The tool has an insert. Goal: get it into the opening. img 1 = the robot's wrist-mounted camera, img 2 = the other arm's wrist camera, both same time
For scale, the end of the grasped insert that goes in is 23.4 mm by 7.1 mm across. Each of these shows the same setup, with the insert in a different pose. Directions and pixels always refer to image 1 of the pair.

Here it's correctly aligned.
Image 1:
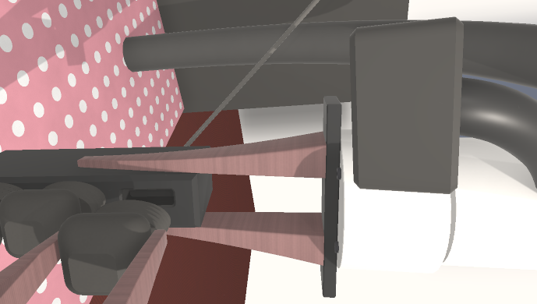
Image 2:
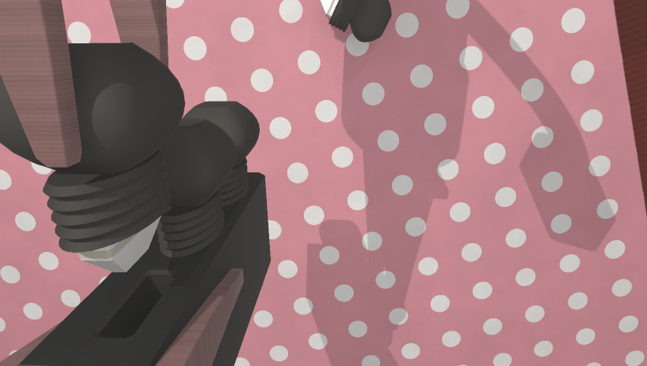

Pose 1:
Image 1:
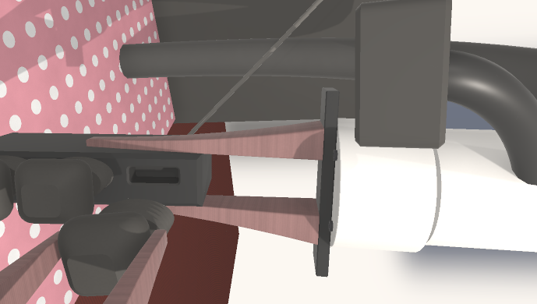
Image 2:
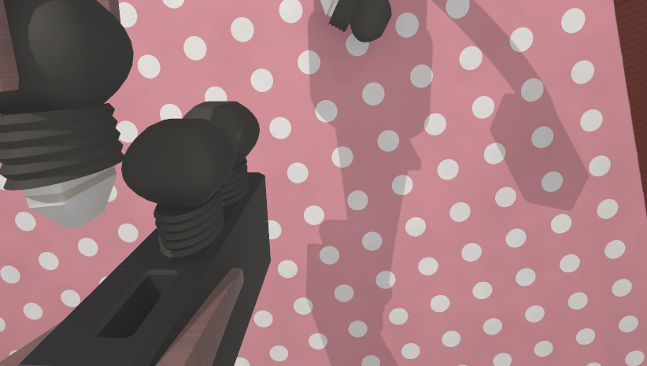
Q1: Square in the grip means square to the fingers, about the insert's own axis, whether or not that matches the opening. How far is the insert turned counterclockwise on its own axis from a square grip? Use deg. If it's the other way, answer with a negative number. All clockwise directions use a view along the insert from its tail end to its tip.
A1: 5.8
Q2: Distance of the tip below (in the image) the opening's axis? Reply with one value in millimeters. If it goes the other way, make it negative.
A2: 7
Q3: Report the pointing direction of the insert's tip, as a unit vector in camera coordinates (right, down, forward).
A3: [0.10, -0.28, 0.95]
